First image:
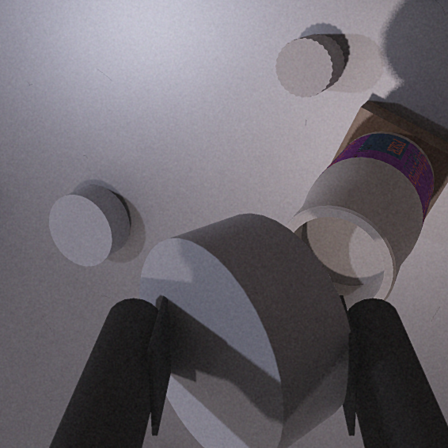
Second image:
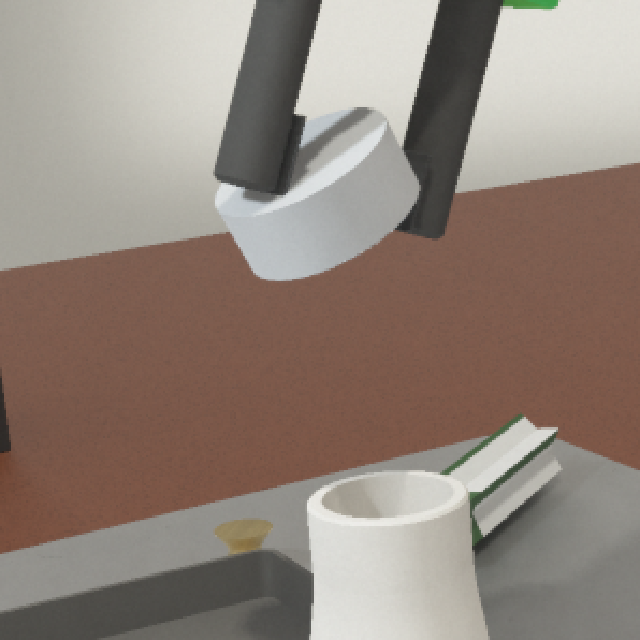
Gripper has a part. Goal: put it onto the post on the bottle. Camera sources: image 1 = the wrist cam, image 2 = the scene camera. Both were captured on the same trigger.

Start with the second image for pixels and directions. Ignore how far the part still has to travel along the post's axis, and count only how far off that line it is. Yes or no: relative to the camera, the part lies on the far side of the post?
Yes
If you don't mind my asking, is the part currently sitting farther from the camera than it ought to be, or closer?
farther
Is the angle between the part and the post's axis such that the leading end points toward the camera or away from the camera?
Away
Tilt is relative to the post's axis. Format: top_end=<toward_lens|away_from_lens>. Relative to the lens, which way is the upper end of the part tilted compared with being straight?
top_end=toward_lens
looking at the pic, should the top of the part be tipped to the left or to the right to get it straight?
right
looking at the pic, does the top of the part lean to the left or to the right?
left
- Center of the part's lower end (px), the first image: [271, 315]
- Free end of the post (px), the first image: [333, 264]
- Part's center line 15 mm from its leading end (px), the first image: [215, 344]
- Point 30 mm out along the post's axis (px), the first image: [305, 311]
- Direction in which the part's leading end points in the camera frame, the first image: [0.74, -0.18, 0.64]
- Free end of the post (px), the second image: [387, 495]
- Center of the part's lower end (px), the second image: [335, 225]
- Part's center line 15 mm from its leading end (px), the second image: [306, 173]
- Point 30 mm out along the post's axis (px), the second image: [378, 374]
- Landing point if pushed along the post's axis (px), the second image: [355, 476]
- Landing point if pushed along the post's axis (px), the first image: [342, 211]
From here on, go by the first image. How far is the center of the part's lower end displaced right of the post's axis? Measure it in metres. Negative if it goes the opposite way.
+0.0021
